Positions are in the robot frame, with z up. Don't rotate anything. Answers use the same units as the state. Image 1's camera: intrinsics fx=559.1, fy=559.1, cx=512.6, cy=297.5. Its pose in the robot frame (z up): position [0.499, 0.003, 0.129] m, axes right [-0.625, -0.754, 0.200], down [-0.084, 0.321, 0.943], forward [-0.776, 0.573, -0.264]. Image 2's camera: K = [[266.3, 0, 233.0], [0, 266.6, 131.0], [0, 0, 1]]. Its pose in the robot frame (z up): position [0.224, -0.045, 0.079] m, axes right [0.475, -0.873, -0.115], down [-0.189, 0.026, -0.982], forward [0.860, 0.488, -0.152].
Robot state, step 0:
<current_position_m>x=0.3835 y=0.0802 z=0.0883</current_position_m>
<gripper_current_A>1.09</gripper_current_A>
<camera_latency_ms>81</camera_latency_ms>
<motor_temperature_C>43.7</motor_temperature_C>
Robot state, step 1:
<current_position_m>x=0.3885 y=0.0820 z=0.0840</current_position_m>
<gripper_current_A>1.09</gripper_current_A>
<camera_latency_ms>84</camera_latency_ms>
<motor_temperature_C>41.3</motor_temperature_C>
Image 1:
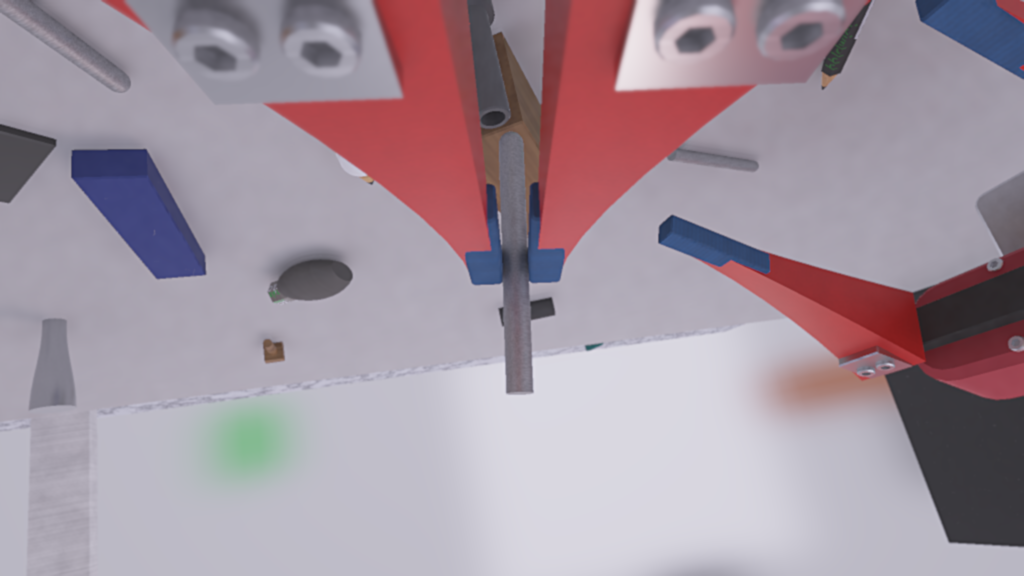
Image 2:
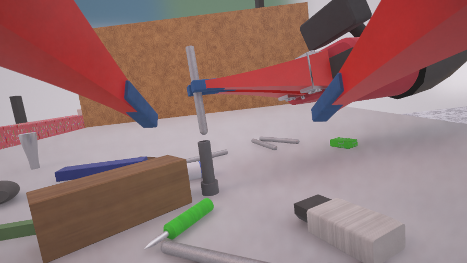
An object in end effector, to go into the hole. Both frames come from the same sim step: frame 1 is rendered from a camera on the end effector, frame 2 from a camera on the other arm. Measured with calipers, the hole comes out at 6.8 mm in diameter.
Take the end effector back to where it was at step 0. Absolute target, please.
x=0.3835 y=0.0802 z=0.0883
